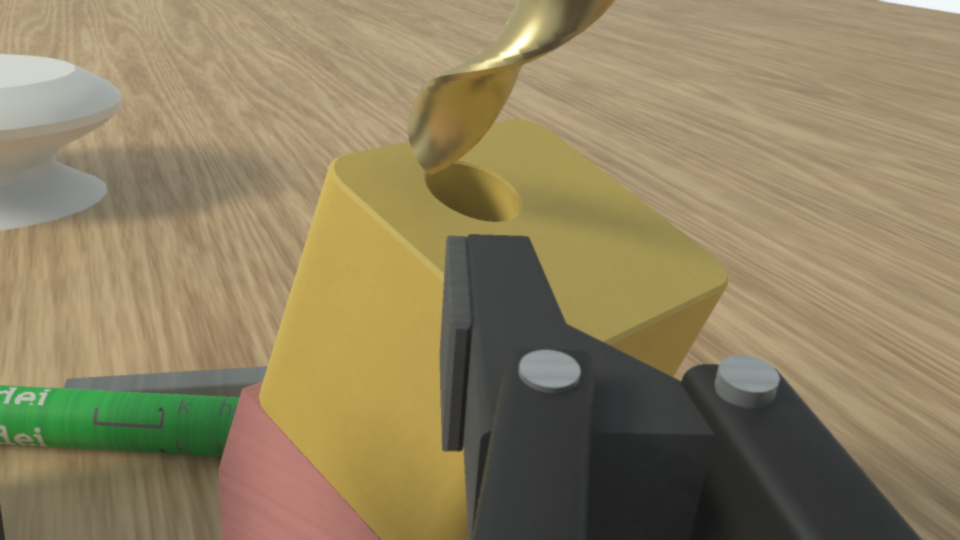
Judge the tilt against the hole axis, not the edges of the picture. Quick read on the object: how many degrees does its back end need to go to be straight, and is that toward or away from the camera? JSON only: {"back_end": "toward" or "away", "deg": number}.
{"back_end": "away", "deg": 11}
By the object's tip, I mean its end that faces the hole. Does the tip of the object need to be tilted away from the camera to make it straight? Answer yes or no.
no
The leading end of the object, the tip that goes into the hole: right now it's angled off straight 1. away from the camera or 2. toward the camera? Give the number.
1
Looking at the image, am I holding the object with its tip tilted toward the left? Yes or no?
Yes
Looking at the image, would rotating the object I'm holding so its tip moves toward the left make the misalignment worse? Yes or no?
Yes
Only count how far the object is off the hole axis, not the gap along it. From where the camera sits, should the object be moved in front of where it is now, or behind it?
behind
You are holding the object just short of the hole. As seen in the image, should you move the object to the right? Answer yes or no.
Yes
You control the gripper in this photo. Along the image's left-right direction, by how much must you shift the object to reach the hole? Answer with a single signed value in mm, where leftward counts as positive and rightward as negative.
-7.5 mm
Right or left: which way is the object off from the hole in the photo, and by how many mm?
Left, 7.5 mm
